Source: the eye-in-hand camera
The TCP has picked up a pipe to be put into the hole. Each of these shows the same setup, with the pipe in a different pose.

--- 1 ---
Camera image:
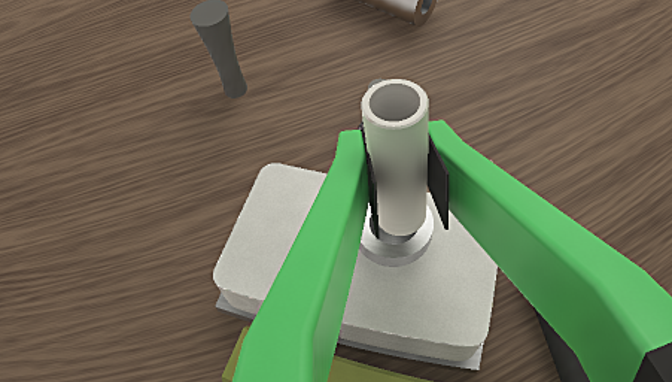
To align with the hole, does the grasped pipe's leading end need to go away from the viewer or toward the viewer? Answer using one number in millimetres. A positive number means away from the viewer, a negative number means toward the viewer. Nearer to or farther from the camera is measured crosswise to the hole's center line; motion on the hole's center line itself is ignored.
2.0

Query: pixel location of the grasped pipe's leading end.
(401, 213)

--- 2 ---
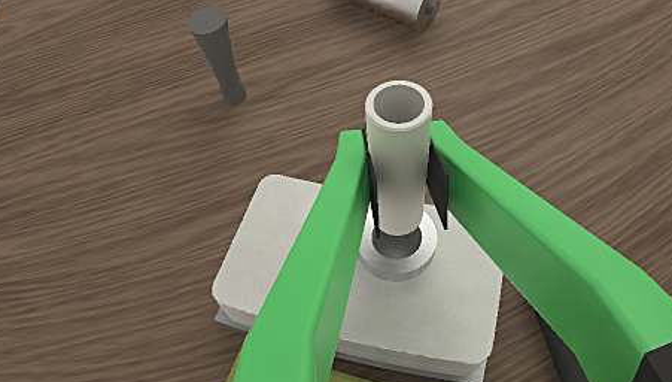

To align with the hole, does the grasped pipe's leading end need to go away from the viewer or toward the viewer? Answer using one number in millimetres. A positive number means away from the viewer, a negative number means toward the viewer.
-4.7

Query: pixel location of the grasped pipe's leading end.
(397, 213)

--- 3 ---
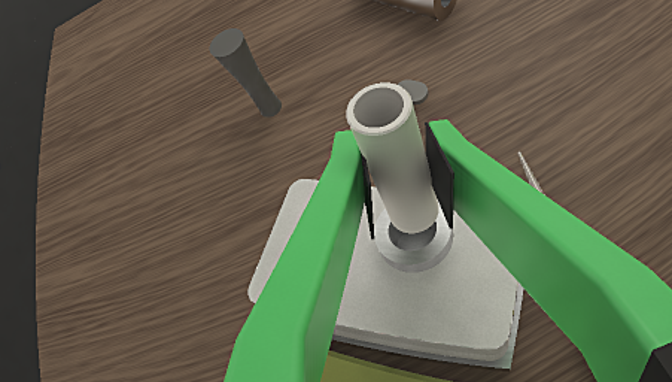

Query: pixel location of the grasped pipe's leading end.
(413, 210)

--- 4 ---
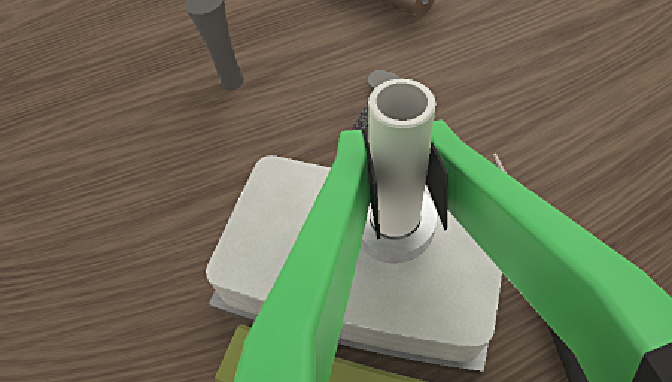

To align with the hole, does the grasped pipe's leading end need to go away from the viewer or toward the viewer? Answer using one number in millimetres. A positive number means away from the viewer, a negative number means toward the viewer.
0.0

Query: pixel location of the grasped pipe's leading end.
(395, 214)

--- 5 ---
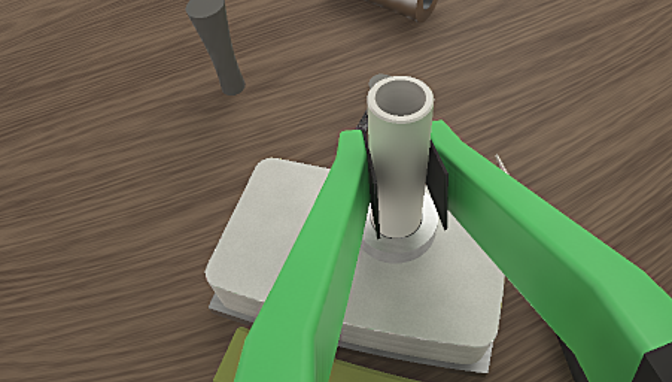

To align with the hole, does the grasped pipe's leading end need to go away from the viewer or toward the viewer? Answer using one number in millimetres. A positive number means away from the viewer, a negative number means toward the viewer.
0.0

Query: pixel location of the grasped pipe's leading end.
(396, 216)

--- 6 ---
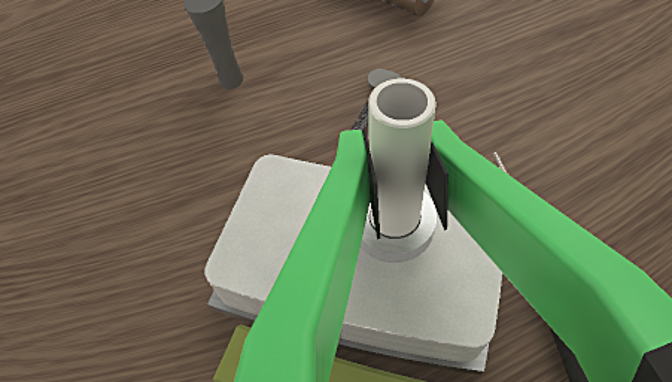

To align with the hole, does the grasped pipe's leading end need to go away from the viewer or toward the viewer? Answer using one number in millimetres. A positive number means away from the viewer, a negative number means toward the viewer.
-0.3

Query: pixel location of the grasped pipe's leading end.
(395, 214)

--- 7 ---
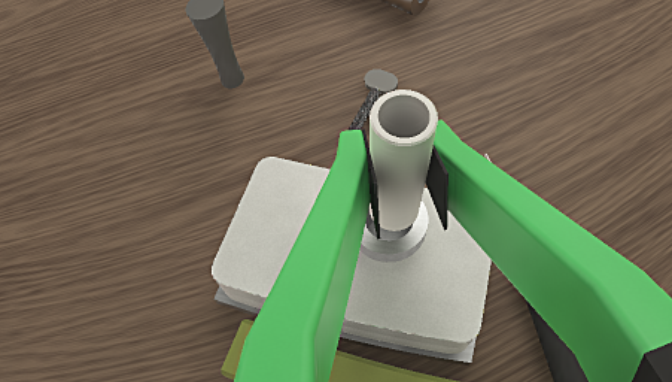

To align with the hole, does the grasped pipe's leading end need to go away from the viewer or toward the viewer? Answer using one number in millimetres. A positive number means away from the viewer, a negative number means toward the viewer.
0.9

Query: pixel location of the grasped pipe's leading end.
(394, 208)

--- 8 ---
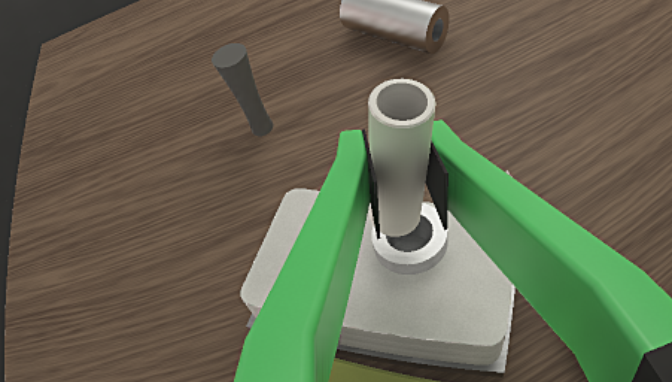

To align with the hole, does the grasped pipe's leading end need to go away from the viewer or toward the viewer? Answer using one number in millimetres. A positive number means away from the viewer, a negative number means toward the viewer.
4.3

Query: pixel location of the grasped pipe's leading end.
(395, 214)
